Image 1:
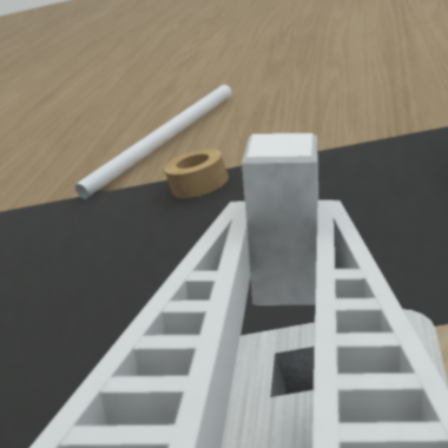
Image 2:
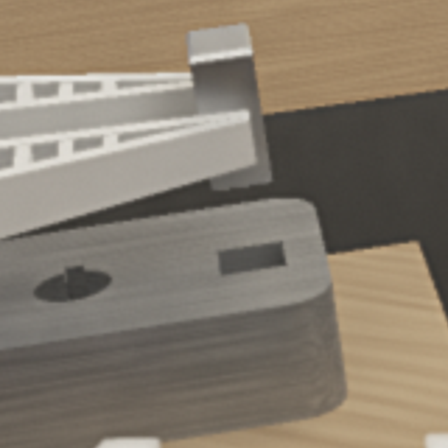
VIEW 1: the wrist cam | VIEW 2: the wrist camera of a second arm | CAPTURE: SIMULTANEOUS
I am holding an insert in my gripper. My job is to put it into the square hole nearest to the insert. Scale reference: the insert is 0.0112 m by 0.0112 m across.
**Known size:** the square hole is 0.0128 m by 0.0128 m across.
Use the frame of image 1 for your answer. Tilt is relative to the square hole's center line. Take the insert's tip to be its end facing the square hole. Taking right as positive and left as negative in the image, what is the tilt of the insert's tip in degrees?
-11°

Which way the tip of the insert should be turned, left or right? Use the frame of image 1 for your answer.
It should be turned to the right.
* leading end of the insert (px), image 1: (287, 289)
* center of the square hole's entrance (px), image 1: (305, 368)
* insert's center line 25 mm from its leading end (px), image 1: (281, 156)
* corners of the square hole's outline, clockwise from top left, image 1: (274, 353), (338, 341), (340, 385), (269, 397)
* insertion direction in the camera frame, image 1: [0.21, 0.86, 0.46]
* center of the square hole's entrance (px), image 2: (251, 258)
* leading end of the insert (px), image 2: (240, 173)
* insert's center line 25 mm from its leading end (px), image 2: (219, 49)
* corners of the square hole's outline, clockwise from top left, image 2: (217, 251), (282, 241), (286, 265), (219, 275)
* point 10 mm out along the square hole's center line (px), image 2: (243, 208)
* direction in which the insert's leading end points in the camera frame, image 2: [0.09, 0.74, 0.66]
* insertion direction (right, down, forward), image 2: [0.12, 0.86, 0.50]
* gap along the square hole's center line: 17.3 mm
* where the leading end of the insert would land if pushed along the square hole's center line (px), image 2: (254, 259)
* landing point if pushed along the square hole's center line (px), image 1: (309, 365)

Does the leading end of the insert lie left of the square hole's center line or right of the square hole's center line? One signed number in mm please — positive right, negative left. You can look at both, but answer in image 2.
+0.6

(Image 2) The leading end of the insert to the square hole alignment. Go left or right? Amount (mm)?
left, 0.6 mm
